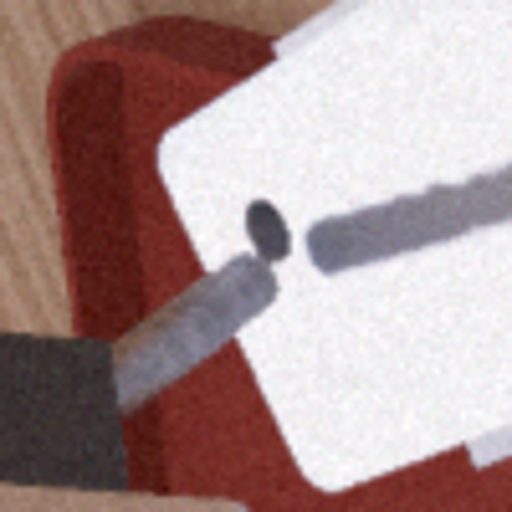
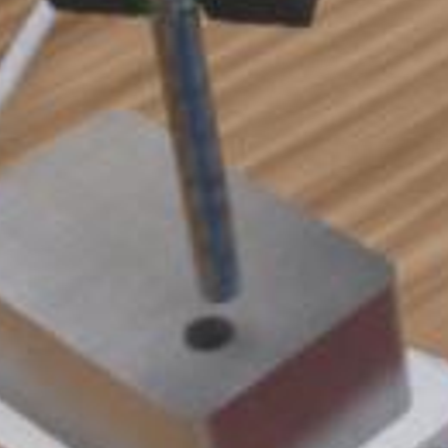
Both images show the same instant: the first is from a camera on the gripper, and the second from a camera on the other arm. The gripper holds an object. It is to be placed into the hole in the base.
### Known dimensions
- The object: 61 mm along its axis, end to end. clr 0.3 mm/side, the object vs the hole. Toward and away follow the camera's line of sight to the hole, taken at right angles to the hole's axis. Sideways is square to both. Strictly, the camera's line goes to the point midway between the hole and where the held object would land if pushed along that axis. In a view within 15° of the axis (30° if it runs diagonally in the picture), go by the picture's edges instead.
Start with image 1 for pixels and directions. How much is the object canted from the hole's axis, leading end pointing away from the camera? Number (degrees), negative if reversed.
+13
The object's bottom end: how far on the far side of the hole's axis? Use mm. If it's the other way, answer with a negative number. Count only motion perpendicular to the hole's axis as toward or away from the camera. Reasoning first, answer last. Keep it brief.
Image 1: leading end at (256, 278), hole at (267, 231)
Image 2: leading end at (222, 295), hole at (208, 333)
Let g be the gap along the axis, d the offset away from image 1's camera, and s the offset downward in image 1
s ≈ 2.5 mm
In image 1 it looks 1.9 mm out along the axis: 0.81 g + 0.59 d - 0.01 s = 1.9
In image 2 it looks 3.2 mm out along the axis: 0.76 g - 0.56 d + 0.34 s = 3.2
Solving: g = 2.7 mm, d = -0.5 mm
=> -0.5
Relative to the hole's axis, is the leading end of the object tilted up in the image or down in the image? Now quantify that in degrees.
Up, 9 degrees
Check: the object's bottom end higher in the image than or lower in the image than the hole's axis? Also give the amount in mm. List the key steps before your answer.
Leading end at (256, 278), hole at (267, 231)
Gap along the axis ≈ 2.7 mm
Pushed straight in, it lands at (287, 264)
Its miss has a component of 38.0 px down in the image
Scale that way ≈ 14.99 px/mm
Offset = 38.0 / 14.99 = 2.5 mm
=> Lower, 2.5 mm
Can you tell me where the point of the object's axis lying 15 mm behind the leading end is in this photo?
(121, 379)
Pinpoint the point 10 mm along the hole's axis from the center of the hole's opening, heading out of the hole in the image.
(150, 281)
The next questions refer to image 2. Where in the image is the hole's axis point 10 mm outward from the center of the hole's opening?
(191, 249)
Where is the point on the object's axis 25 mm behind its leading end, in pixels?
(177, 34)
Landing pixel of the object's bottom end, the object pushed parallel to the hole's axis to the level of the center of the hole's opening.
(226, 317)
